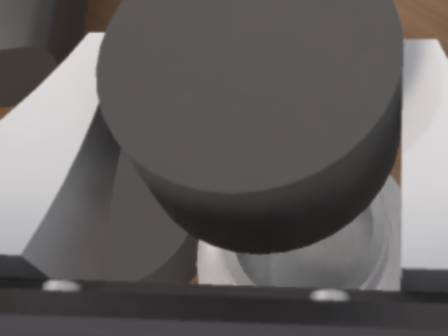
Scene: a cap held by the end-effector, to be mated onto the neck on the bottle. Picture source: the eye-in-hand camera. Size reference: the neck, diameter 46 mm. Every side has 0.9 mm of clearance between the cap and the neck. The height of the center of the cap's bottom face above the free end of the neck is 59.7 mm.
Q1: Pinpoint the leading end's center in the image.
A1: (272, 123)
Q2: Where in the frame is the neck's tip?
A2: (303, 225)
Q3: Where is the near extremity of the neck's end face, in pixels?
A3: (325, 309)
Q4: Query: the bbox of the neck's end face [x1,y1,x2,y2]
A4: [220, 150, 384, 313]
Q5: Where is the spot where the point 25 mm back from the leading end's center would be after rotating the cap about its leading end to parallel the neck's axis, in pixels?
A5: (254, 57)
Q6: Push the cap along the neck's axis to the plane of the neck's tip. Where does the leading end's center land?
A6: (300, 226)
